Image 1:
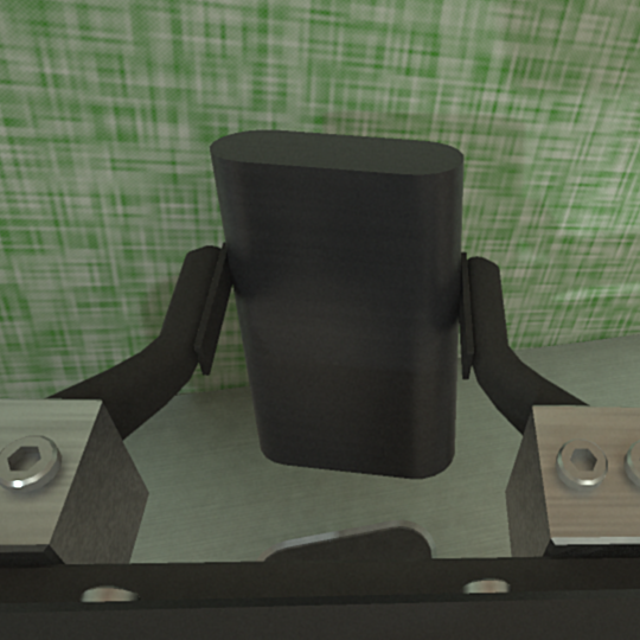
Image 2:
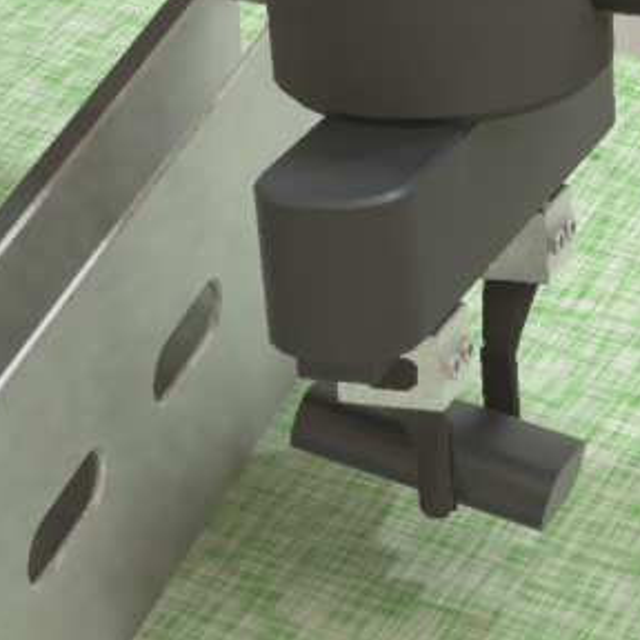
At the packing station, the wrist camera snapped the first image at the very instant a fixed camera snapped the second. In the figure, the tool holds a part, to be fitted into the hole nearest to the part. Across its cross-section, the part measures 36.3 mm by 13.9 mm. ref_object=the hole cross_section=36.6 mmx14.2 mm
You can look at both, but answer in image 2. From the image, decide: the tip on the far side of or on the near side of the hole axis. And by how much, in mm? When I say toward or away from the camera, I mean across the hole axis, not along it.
Far side, 0.4 mm

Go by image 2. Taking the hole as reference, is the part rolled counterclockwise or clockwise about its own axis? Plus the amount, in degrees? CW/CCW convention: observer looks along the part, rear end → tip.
Clockwise, 22°

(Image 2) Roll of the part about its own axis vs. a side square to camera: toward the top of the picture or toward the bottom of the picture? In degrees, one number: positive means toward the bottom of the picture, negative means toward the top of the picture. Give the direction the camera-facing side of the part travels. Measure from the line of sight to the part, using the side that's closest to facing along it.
20

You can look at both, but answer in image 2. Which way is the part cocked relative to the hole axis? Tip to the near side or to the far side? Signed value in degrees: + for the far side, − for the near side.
-6

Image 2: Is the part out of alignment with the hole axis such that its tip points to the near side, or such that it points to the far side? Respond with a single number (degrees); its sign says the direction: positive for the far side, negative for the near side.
-6

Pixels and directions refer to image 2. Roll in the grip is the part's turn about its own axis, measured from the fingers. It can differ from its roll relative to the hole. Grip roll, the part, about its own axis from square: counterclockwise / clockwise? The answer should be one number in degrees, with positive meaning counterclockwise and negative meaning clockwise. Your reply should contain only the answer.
-11
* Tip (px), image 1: (357, 444)
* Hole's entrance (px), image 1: (344, 565)
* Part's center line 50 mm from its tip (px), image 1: (340, 193)
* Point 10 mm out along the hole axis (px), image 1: (342, 539)
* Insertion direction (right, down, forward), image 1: [-0.08, 0.77, 0.63]
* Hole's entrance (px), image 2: (188, 342)
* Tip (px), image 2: (317, 402)
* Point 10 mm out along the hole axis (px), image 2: (230, 350)
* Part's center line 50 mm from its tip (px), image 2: (535, 476)
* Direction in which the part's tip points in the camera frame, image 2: [-0.93, -0.32, 0.17]
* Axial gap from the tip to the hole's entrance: 31.5 mm
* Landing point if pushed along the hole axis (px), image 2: (182, 374)
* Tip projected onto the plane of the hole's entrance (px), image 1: (361, 535)

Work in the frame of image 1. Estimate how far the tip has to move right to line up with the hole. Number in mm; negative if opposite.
-3.9

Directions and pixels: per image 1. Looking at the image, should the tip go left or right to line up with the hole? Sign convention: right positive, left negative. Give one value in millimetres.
-3.9
